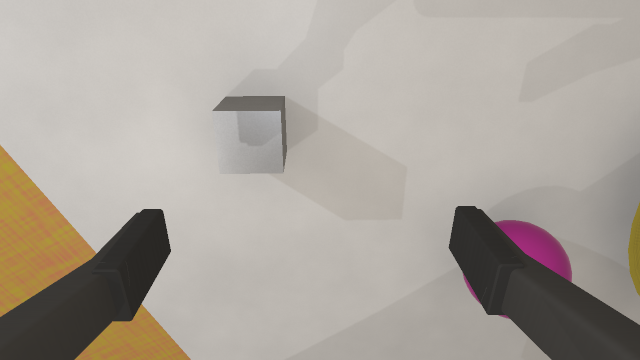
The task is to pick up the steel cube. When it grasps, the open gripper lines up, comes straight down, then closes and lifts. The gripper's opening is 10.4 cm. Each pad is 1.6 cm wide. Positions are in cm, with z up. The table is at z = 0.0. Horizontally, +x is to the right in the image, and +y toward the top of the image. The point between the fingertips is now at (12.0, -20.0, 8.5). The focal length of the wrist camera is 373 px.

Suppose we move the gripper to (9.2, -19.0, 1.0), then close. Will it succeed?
Yes.
